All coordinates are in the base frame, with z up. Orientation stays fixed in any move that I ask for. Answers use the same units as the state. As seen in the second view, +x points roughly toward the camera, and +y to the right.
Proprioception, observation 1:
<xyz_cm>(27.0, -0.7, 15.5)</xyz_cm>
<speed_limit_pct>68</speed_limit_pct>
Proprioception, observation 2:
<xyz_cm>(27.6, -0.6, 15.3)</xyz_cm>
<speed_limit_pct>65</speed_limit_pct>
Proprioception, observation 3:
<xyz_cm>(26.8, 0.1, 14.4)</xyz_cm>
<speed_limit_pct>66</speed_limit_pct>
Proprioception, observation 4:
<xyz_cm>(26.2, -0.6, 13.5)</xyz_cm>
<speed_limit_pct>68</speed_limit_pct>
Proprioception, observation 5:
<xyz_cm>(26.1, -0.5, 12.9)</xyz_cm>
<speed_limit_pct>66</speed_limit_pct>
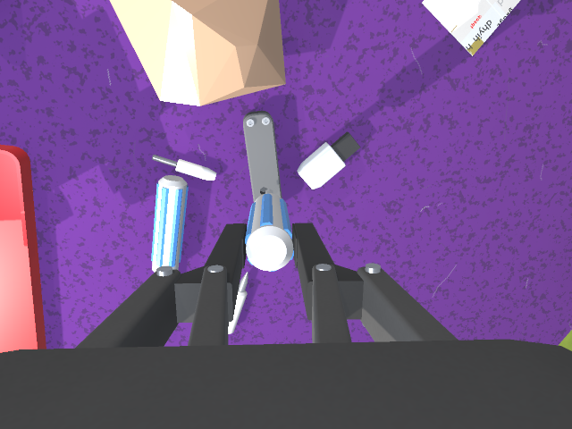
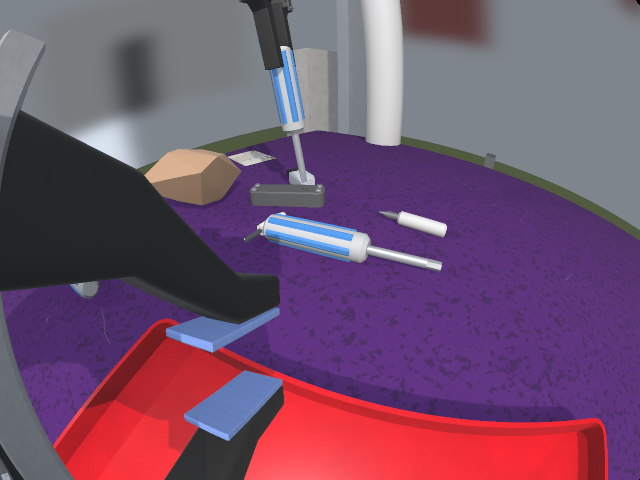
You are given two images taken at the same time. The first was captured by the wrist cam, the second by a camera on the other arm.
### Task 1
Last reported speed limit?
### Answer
66%

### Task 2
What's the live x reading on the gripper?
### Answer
26.1
